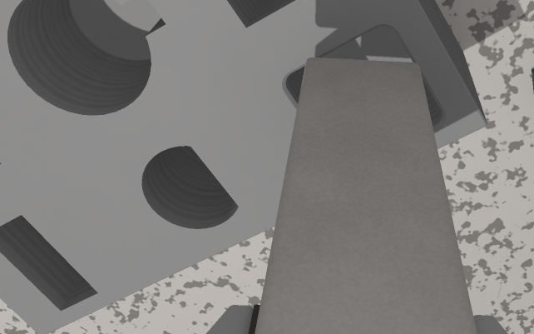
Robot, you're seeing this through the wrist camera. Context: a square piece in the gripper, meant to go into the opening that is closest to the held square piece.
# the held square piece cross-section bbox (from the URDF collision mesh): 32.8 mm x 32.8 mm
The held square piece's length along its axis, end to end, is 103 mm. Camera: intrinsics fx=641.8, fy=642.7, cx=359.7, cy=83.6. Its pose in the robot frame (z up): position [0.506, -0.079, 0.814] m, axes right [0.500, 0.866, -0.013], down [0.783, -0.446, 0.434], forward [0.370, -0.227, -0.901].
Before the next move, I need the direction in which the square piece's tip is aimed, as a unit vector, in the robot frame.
[0.00, -0.02, -1.00]
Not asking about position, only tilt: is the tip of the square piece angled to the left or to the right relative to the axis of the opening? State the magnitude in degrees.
left, 1 deg
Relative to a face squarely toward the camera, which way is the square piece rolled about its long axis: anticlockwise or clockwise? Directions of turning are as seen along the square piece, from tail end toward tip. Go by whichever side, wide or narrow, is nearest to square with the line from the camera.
clockwise
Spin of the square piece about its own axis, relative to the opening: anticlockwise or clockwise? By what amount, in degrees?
clockwise, 33 deg
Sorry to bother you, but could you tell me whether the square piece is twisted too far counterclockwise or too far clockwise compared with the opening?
Clockwise
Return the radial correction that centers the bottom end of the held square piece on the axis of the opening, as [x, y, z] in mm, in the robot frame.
[0.9, 1.0, 0.0]
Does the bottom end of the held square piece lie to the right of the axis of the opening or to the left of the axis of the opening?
left
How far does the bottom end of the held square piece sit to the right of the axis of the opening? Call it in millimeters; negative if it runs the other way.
-1.3
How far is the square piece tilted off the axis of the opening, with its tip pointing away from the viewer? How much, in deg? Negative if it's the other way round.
1
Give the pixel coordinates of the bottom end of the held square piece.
(360, 110)
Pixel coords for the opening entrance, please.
(364, 101)
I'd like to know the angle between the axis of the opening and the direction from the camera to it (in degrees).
27 deg
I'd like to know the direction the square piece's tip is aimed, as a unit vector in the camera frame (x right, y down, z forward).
[0.00, -0.43, 0.90]
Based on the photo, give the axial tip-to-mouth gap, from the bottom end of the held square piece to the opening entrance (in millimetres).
6.7 mm
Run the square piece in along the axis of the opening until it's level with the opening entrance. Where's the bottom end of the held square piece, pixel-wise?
(360, 100)
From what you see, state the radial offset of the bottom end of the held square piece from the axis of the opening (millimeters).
1.3 mm
